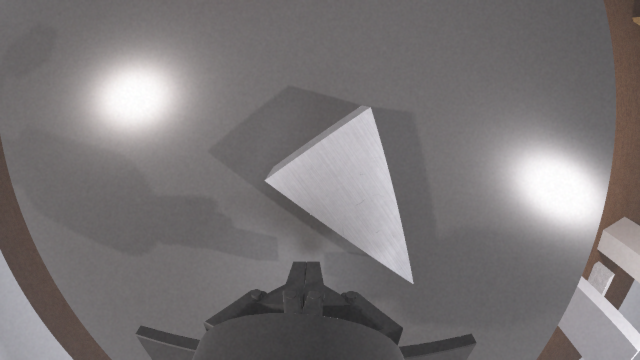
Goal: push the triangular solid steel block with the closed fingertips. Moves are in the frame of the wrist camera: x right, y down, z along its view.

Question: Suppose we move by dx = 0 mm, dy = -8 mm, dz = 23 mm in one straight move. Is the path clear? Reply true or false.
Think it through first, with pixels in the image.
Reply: Path of the gripper's tip: [306, 273] to [308, 249]
Height above the table: 15 mm to -9 mm
After 16 mm, a finger hits the table at [307, 246].
Answer: false

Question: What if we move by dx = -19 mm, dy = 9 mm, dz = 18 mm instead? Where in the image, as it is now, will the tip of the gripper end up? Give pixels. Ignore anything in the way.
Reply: [276, 276]

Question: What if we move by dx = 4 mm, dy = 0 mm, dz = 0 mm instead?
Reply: [314, 273]
